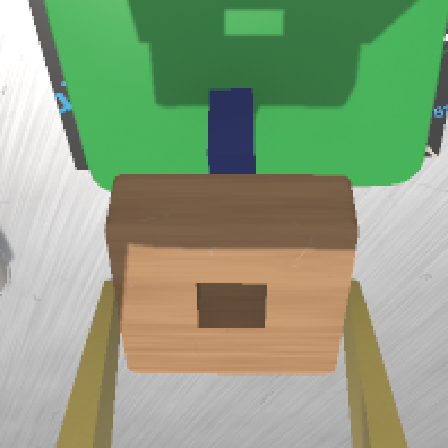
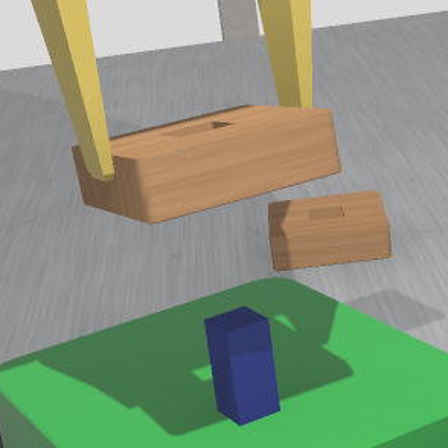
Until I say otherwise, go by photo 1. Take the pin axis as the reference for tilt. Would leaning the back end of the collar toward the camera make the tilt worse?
Yes
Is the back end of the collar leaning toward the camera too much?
Yes
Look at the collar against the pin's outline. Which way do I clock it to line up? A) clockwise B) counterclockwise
B
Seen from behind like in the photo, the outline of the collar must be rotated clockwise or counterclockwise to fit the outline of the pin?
counterclockwise
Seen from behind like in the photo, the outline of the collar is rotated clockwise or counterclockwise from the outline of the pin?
clockwise
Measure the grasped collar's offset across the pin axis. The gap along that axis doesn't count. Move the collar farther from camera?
Yes
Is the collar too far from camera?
No
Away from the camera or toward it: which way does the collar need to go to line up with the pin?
away
